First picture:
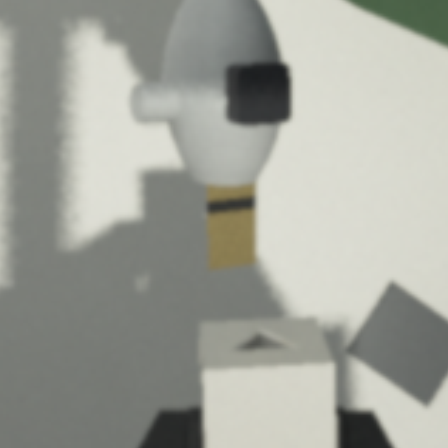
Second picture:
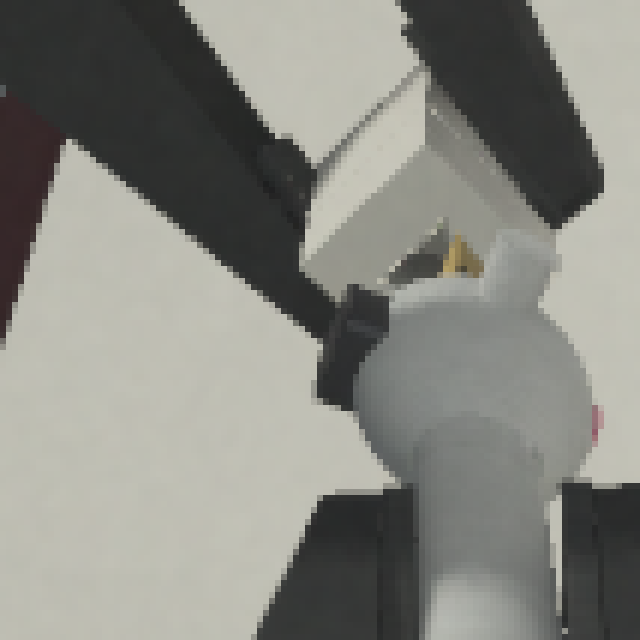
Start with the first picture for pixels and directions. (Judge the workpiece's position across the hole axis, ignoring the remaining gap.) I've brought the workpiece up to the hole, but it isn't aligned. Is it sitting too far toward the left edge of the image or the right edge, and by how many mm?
The left edge, 4 mm
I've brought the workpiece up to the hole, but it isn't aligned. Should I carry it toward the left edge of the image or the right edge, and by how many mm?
The right edge, 4 mm
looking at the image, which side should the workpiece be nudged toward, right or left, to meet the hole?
right
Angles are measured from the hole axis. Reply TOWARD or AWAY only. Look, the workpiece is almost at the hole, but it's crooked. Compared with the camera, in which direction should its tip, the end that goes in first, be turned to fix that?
AWAY
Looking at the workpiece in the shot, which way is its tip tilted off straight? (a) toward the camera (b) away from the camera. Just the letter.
a
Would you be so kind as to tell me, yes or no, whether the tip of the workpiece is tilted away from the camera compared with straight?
No
